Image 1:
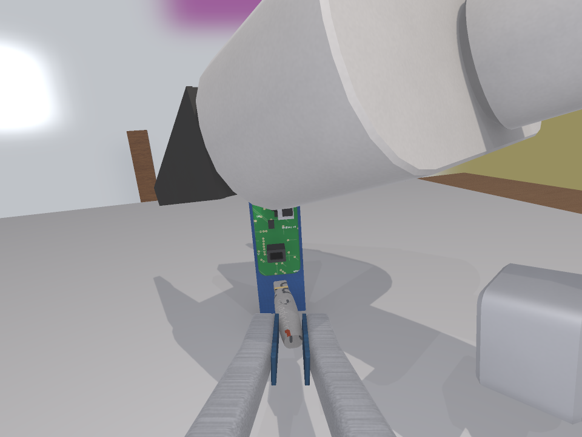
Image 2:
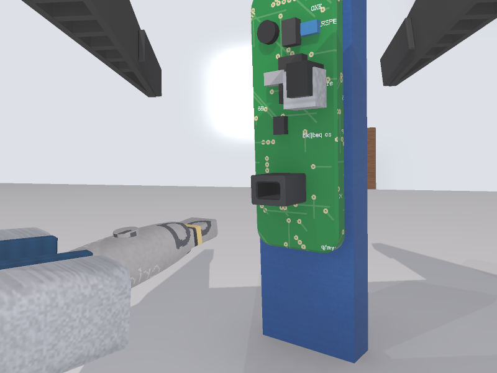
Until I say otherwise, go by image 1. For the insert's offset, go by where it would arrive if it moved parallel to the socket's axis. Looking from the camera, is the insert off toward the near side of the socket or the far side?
Far side

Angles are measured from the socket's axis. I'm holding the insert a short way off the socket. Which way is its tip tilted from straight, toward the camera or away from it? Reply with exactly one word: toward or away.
toward

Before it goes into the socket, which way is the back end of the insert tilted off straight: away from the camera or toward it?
The back end is tilted 5.5° away from the camera.

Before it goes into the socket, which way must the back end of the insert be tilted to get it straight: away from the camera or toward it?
The back end must be tilted 5.5° toward the camera.

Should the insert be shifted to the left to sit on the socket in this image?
Yes

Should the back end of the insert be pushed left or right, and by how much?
Left, 5.1°

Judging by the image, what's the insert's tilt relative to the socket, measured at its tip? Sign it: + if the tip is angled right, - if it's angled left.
-5.1°

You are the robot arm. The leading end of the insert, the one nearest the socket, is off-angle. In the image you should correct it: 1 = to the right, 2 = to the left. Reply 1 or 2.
1
